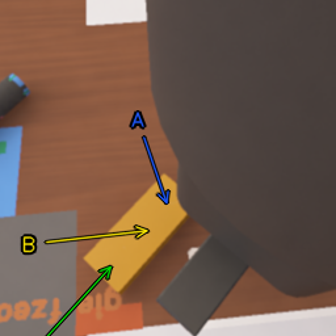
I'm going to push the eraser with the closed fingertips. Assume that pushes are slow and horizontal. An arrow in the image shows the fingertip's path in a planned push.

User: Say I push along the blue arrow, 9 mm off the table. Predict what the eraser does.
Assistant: It slides, and turns clockwise by about 25° (seen from above).

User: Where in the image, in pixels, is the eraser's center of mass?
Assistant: (143, 232)

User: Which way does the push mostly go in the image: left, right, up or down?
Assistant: down
